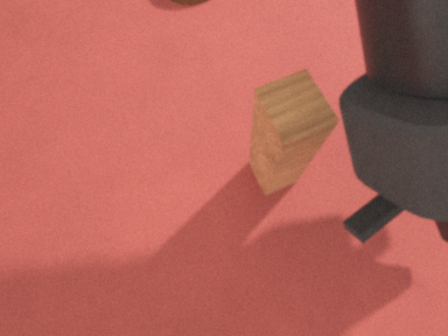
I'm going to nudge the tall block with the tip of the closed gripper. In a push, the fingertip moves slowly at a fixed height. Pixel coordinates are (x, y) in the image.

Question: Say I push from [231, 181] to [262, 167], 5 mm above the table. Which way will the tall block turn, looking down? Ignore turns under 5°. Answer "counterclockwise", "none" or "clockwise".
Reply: clockwise
